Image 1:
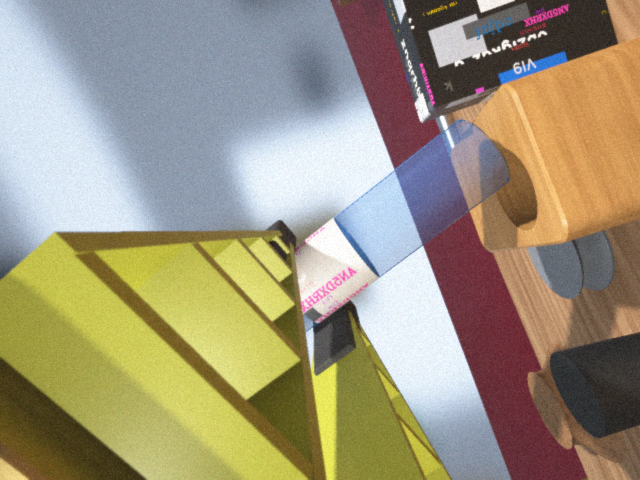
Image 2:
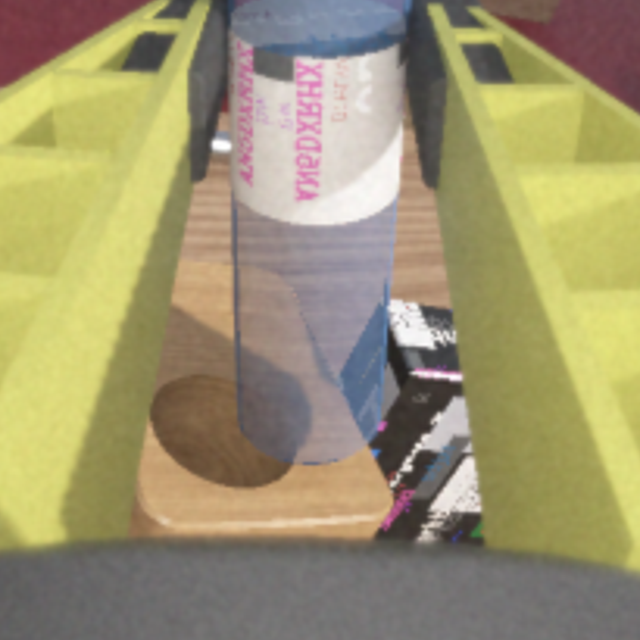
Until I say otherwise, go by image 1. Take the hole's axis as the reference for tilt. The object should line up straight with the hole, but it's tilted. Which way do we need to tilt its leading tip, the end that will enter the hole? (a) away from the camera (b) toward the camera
a

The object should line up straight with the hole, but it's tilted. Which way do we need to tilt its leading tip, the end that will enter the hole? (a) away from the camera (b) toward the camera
a

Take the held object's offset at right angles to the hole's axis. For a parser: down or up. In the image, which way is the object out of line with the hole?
up

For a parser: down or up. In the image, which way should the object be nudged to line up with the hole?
down

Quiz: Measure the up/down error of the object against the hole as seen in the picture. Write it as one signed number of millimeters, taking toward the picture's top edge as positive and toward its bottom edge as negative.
+16.4 mm

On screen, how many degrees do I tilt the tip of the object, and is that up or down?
20°, down

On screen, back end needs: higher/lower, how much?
Higher, 20°

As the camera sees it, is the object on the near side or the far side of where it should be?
the far side

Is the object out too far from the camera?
Yes

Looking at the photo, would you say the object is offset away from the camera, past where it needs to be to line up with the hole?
Yes
